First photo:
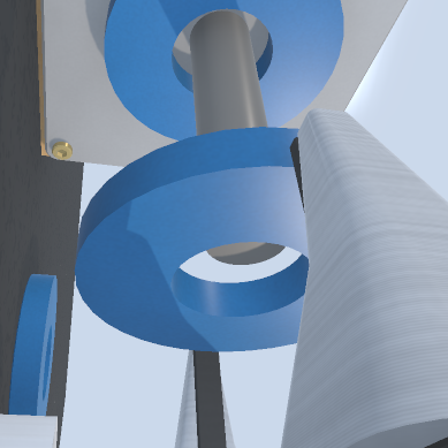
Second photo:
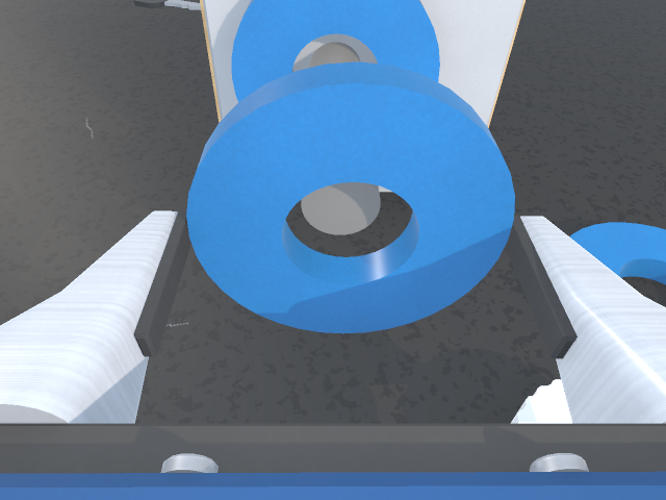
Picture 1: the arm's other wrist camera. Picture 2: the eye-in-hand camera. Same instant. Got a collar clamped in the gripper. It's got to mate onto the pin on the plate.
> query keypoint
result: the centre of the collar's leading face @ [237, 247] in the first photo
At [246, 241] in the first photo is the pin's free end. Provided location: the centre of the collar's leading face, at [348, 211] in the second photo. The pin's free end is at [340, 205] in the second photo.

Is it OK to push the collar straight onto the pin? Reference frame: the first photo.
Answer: Yes. It's lined up and straight, so push it straight on.

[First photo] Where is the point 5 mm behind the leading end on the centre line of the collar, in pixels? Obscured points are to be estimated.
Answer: [240, 271]

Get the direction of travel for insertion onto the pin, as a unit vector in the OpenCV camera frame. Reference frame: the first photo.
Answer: [-0.01, -0.81, 0.58]

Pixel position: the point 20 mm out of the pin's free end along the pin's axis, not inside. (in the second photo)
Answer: [344, 285]

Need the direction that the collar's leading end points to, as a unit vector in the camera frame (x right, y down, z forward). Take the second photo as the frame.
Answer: [-0.02, -0.69, 0.72]

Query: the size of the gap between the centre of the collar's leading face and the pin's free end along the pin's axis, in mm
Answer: 0.3 mm

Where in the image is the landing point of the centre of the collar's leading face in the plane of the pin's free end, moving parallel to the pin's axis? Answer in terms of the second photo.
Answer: [348, 210]

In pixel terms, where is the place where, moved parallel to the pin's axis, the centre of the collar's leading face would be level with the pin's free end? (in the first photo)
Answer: [237, 246]
